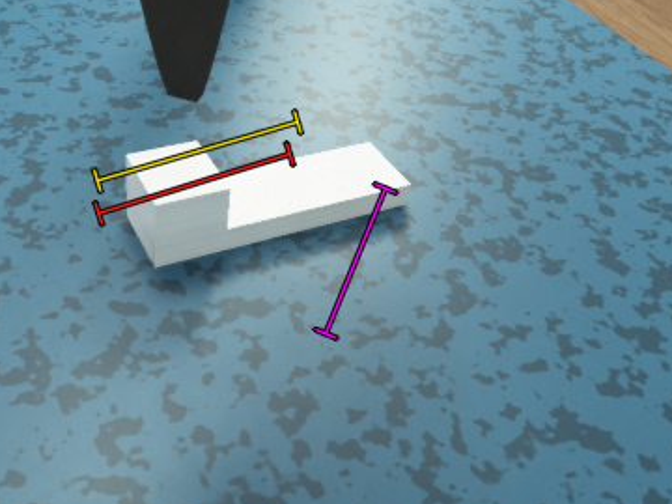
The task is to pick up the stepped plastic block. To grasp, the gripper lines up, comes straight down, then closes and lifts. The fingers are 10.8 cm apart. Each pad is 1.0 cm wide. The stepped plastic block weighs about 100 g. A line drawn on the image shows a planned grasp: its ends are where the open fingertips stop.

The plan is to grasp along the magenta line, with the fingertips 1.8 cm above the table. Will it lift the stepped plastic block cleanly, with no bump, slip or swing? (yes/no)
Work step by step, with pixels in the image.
Open fingertips: (325, 333) and (385, 188)
Way in: clear.
Between the pads: nothing. They close 5.7 cm to the side of it.
Answer: no
